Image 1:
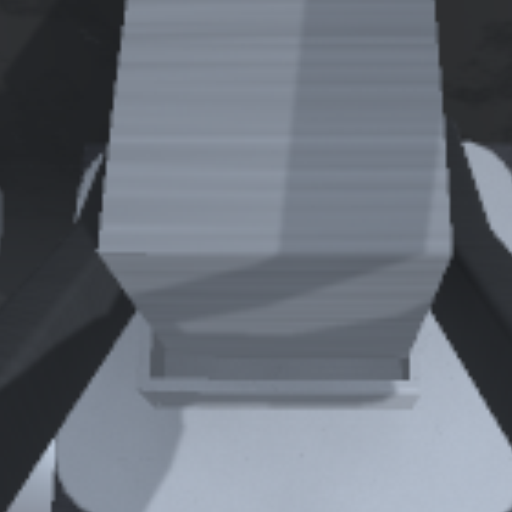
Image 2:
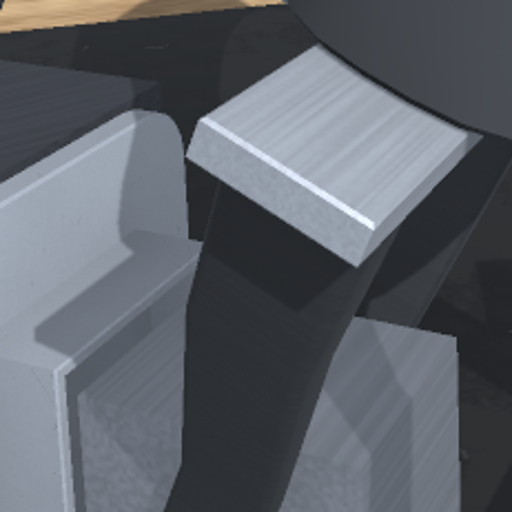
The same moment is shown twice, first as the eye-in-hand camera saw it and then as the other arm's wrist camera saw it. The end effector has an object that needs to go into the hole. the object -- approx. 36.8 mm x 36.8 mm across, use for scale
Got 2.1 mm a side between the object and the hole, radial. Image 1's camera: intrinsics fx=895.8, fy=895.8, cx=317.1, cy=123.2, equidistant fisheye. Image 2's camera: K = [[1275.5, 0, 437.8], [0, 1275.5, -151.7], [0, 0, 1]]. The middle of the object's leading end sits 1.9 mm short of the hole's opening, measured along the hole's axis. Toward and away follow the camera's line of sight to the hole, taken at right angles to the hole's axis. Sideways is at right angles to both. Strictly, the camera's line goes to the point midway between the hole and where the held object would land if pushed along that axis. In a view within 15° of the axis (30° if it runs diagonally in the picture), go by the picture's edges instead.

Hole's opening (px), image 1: [280, 257]
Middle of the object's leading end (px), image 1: [290, 247]
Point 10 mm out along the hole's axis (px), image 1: [278, 236]
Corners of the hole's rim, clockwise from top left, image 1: [165, 144], [401, 144], [409, 379], [149, 377]
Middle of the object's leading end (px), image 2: [152, 433]
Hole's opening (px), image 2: [148, 419]
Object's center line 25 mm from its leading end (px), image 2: [277, 466]
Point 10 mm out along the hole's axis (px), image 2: [196, 432]
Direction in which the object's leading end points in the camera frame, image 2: [-0.92, -0.04, 0.38]
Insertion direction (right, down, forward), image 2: [-0.92, -0.05, 0.38]
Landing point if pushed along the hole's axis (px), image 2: [143, 431]
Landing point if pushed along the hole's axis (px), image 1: [291, 251]
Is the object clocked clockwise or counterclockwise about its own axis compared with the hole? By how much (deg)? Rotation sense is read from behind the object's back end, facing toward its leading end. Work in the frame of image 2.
0°
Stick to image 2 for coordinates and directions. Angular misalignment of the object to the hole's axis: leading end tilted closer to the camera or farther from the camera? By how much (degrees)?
0°
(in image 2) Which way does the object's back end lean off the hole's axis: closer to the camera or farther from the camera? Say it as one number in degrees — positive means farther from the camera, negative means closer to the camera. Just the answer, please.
0
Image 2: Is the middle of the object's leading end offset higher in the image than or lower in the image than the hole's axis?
Lower
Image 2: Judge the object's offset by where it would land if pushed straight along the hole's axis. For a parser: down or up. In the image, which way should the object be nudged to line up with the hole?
up
